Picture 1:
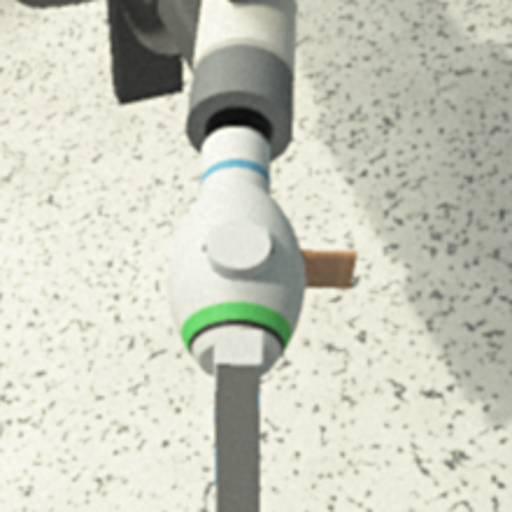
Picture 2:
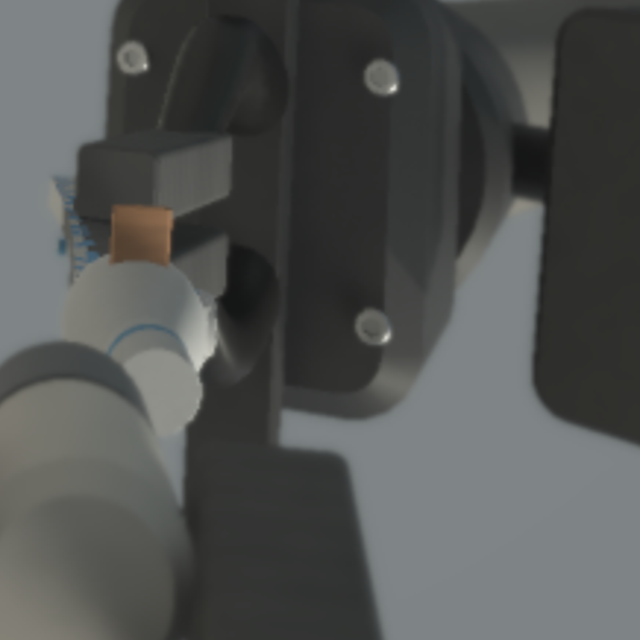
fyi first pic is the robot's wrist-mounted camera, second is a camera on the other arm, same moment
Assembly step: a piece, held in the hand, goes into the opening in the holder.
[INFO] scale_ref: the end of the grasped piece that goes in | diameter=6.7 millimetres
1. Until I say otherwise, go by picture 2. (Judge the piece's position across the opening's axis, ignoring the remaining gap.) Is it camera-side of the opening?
No.
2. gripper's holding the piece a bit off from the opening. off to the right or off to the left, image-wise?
to the right
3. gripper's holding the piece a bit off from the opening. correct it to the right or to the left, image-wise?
to the left
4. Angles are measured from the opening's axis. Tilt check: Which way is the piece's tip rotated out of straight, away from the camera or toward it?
The tip is rotated 4° away from the camera.
